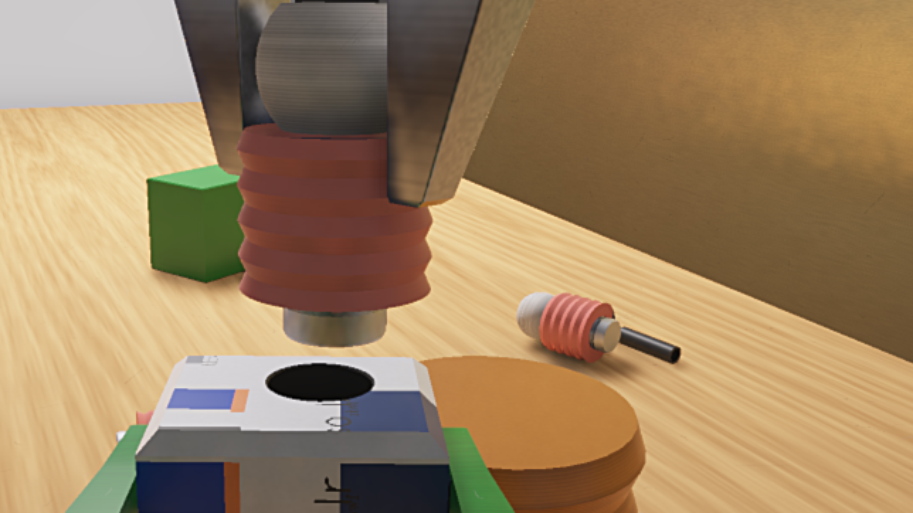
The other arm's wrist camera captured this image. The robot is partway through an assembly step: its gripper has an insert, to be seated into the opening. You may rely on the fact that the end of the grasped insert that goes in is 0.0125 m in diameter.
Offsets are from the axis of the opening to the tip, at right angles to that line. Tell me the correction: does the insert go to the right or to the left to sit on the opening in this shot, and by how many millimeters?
To the left, 1.8 millimeters
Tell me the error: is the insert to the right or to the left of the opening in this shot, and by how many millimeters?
To the right, 1.8 millimeters
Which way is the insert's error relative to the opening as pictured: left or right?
Right
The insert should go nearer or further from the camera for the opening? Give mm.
Further, 12.4 mm.
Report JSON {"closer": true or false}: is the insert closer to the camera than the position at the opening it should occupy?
{"closer": true}
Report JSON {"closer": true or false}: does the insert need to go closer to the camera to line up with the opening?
{"closer": false}
